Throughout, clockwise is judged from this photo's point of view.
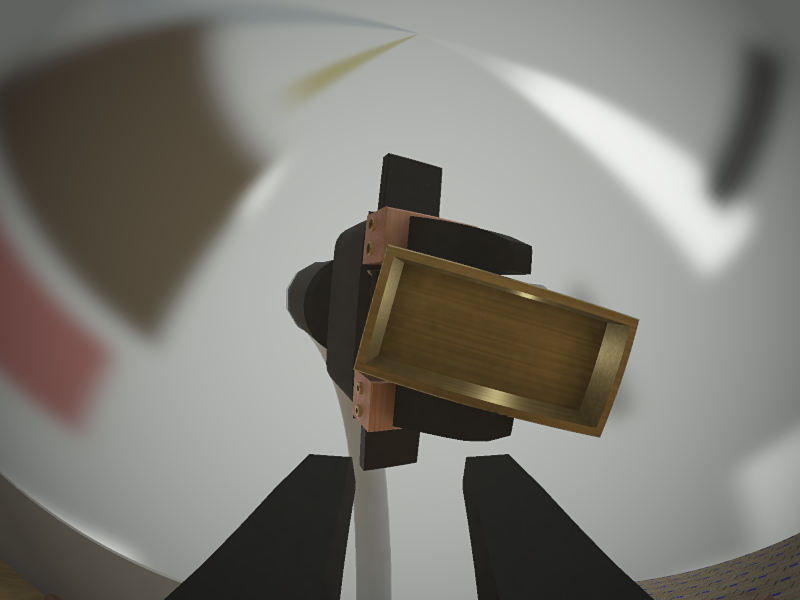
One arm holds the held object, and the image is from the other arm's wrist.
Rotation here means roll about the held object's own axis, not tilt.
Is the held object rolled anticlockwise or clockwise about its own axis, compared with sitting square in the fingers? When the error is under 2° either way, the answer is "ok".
Clockwise
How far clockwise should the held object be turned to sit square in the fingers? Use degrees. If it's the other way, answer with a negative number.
-11
